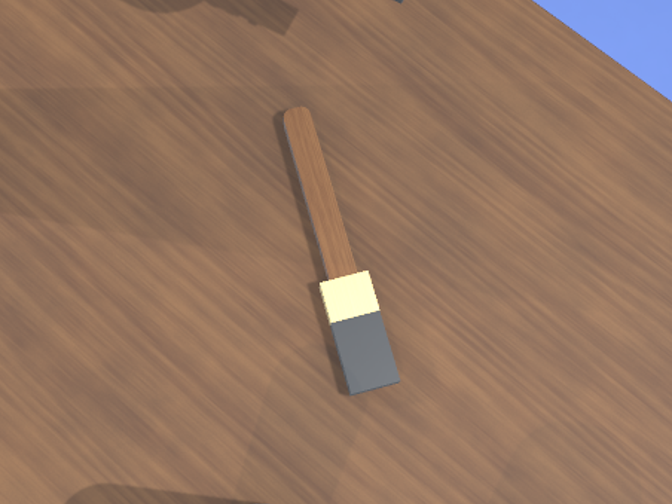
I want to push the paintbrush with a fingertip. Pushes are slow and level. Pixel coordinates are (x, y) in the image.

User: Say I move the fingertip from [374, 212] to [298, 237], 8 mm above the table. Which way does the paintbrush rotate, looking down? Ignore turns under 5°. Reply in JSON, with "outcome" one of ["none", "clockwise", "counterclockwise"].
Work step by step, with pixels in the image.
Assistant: In the image, it goes mostly left.
The center of mass is at [338, 262].
The push's line passes above the center of mass.
Pushing left, above the center of mass, turns it counterclockwise.
Answer: {"outcome": "counterclockwise"}
